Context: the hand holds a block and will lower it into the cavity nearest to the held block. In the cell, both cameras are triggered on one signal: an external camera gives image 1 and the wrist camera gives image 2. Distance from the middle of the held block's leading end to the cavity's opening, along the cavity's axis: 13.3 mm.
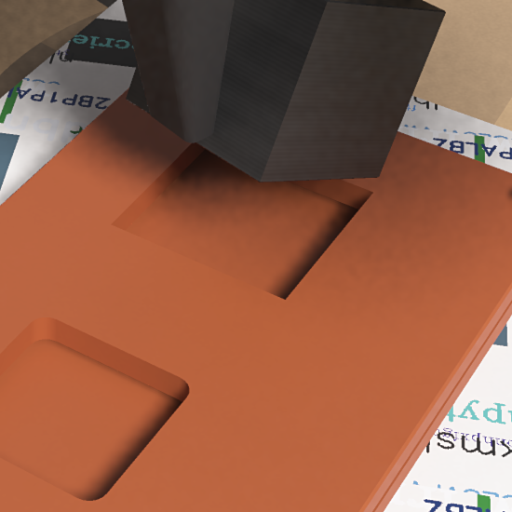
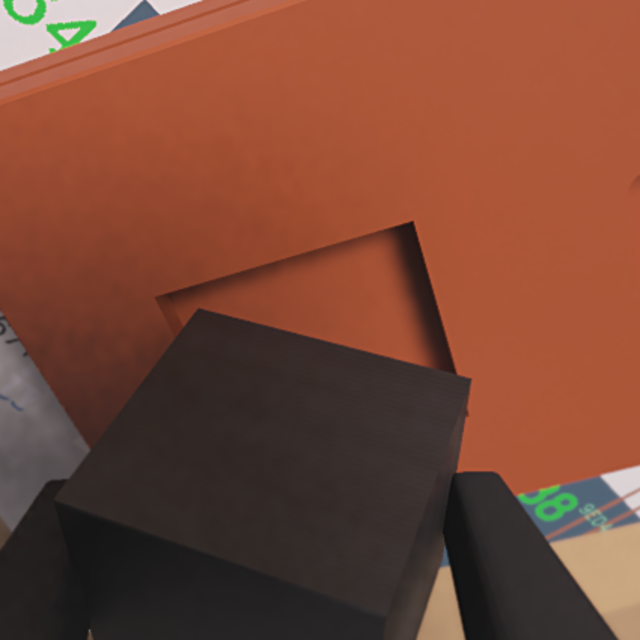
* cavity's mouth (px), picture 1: (243, 208)
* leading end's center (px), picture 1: (252, 139)
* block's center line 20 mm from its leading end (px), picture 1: (299, 12)
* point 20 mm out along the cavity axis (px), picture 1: (256, 102)
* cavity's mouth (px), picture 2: (320, 360)
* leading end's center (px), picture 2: (327, 438)
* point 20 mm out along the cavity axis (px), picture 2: (332, 485)
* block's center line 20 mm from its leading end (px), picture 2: (250, 592)
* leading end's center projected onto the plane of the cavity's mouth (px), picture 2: (320, 359)
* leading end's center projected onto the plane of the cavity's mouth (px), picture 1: (244, 208)

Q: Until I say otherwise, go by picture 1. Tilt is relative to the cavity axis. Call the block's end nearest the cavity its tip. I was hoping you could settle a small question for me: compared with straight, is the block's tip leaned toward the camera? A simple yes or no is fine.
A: Yes

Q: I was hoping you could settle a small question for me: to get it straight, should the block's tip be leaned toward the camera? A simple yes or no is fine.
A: No

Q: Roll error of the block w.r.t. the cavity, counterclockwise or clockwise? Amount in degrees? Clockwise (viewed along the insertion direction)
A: clockwise, 18°
